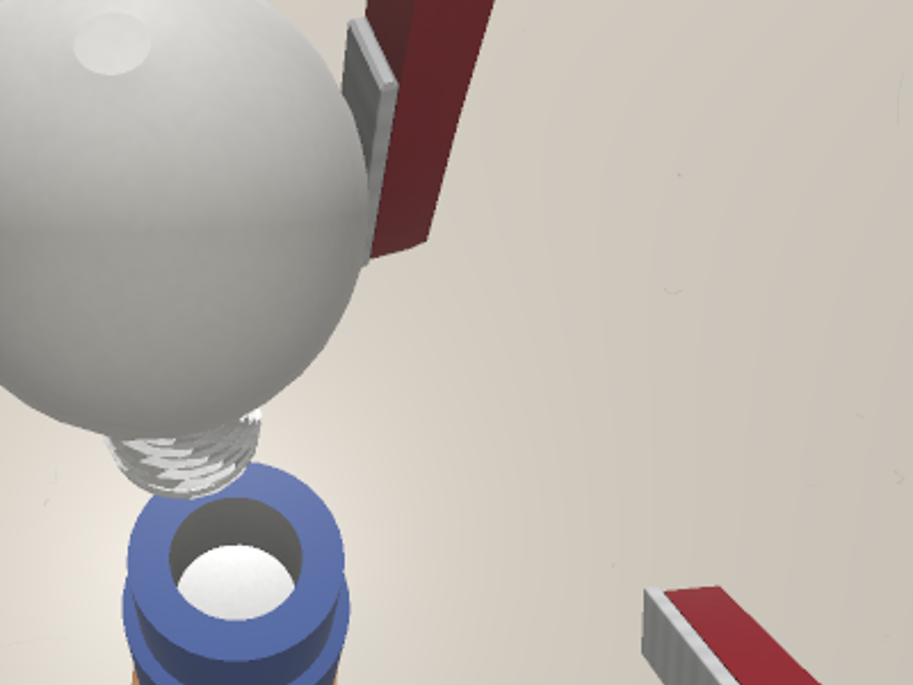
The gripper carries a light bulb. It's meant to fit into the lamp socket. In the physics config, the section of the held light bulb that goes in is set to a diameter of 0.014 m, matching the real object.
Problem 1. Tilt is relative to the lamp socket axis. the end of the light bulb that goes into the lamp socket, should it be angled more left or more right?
left
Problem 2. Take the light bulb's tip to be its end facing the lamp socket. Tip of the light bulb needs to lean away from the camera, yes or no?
No
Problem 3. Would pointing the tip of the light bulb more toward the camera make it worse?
No
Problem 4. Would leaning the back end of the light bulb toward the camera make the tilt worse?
Yes
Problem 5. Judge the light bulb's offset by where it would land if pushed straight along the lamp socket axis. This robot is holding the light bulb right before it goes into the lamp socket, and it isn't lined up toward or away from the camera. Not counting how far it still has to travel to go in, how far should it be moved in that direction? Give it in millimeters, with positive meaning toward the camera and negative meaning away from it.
-1 mm
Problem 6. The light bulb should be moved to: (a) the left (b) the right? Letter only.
b
